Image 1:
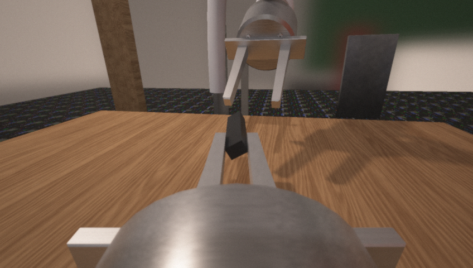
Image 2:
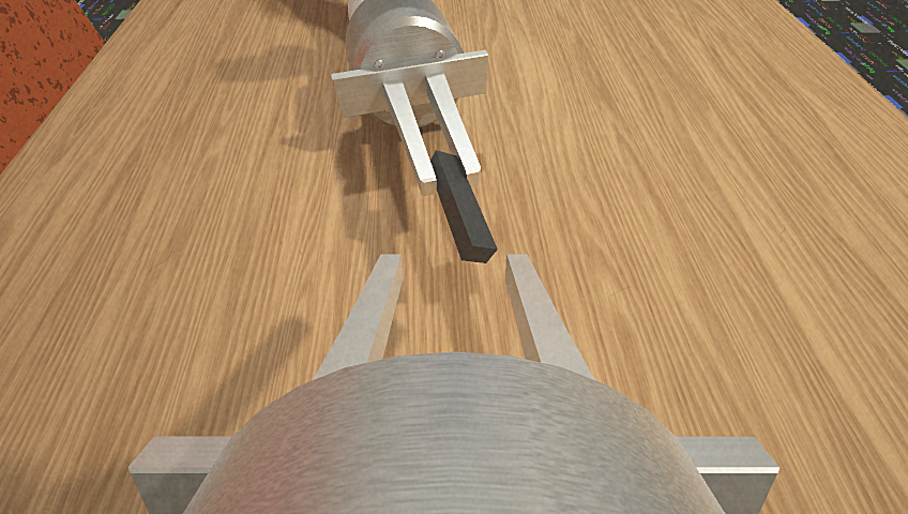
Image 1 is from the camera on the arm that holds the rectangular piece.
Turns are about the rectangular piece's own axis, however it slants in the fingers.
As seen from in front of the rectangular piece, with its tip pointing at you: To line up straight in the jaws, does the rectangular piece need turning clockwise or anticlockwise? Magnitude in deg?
Anticlockwise, 30 degrees
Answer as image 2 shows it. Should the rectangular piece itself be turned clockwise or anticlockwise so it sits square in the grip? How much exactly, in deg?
Anticlockwise, 30 degrees
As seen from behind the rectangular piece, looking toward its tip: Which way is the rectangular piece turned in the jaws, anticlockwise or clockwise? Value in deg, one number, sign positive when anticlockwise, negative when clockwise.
30
